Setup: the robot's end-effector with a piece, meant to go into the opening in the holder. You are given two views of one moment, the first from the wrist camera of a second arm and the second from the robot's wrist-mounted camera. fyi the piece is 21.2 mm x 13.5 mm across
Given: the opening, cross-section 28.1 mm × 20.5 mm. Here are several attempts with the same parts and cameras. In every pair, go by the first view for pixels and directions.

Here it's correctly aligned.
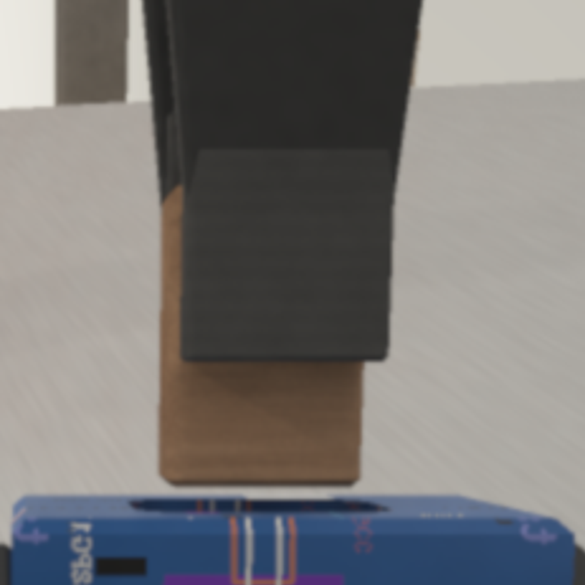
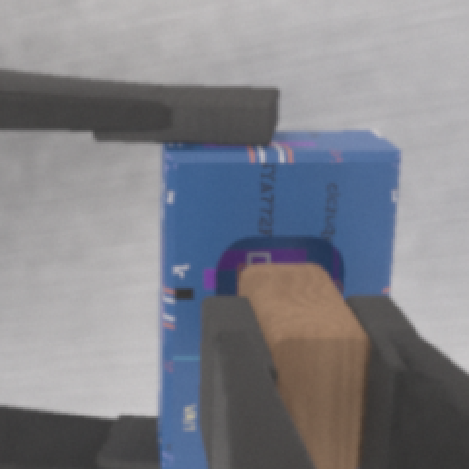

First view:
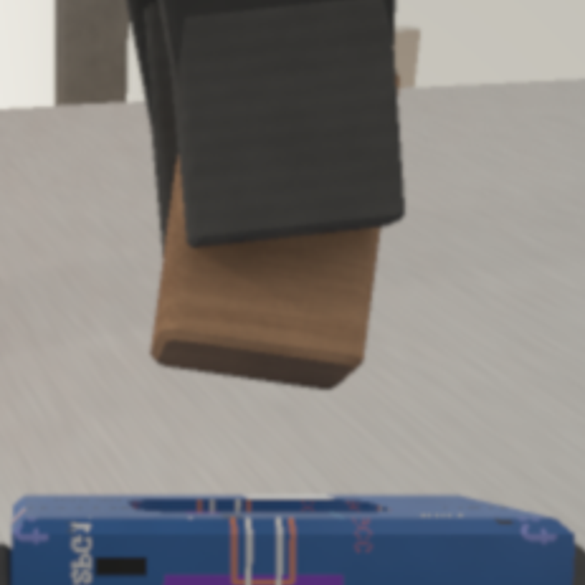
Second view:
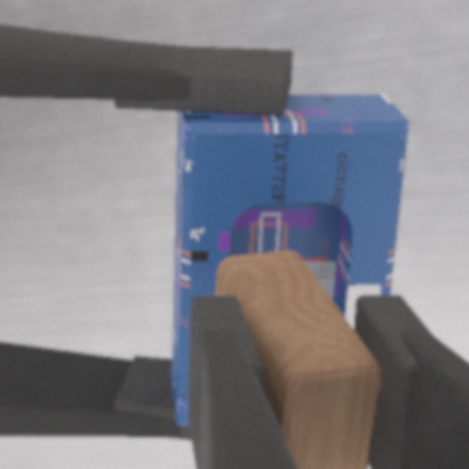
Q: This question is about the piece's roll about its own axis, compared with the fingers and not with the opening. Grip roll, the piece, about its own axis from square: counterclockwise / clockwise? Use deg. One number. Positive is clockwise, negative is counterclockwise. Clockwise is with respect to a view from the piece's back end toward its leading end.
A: 1

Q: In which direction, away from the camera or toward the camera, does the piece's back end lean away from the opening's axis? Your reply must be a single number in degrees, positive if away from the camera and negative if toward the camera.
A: 14

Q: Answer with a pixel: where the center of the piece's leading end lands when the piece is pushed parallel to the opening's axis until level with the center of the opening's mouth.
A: (249, 511)

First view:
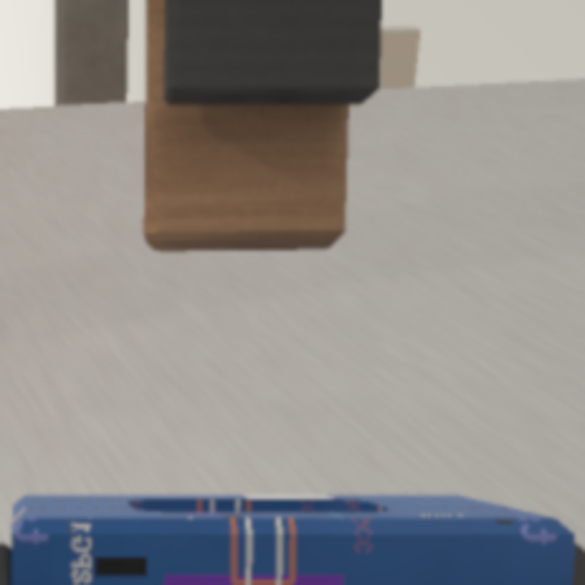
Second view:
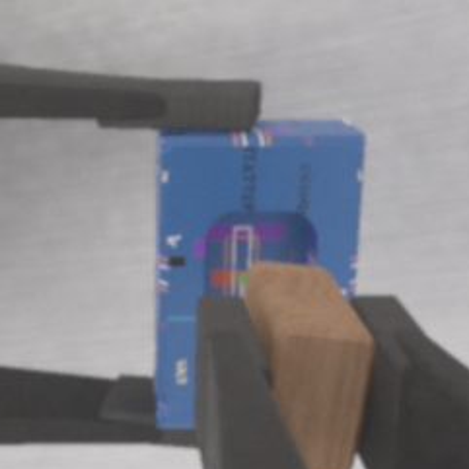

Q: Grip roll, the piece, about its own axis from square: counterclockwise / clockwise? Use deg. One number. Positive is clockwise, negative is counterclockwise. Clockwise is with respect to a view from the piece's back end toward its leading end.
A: 7

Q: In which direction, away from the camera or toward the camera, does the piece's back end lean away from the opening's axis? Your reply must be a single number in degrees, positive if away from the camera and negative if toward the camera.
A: 0

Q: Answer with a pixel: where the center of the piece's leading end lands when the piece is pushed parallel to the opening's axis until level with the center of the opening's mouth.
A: (236, 505)

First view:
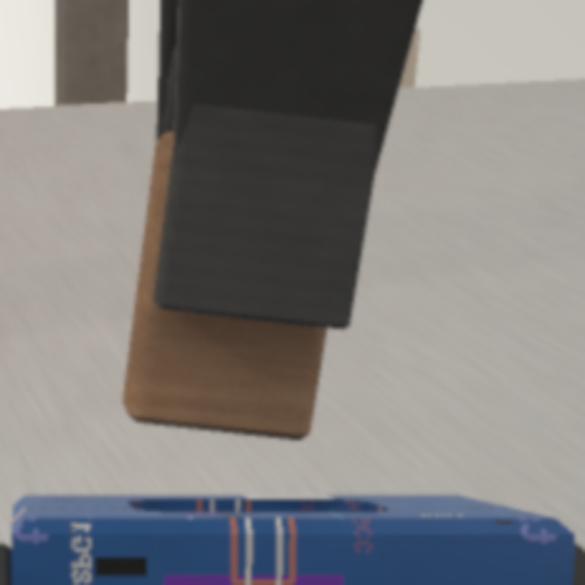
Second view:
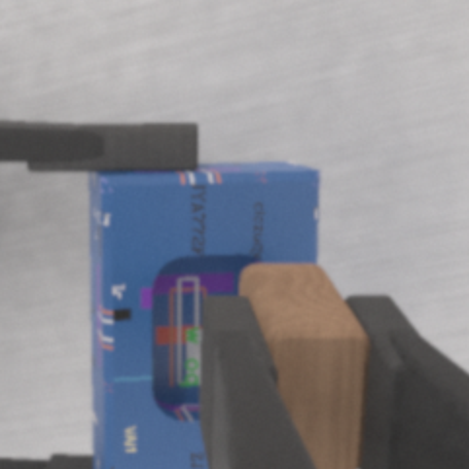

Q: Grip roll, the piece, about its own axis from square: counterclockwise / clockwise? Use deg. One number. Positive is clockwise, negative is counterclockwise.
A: 0

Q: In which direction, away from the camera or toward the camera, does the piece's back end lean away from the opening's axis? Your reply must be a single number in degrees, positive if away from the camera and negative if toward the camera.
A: -6

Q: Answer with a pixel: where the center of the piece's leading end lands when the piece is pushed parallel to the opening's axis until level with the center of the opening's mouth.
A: (211, 499)

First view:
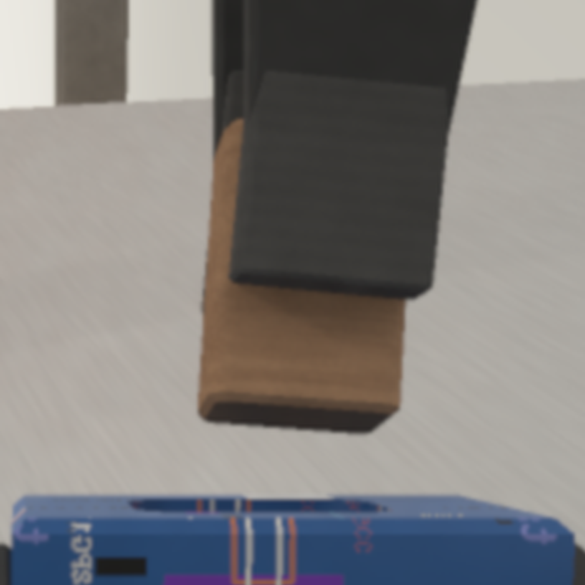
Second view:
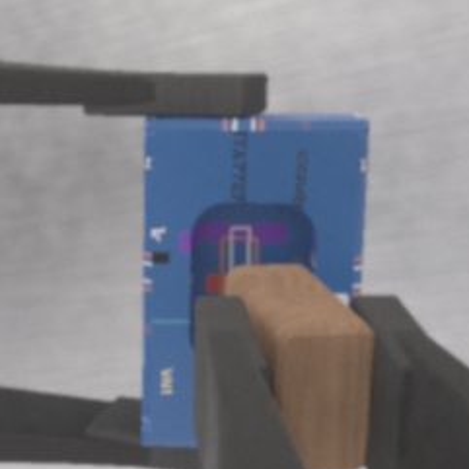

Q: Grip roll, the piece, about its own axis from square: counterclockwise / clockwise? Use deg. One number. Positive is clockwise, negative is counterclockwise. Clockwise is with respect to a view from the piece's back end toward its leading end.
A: 0

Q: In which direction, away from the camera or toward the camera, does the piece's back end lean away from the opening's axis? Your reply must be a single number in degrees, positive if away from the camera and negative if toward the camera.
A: 14

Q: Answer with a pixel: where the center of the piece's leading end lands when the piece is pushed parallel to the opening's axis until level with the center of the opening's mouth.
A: (292, 504)
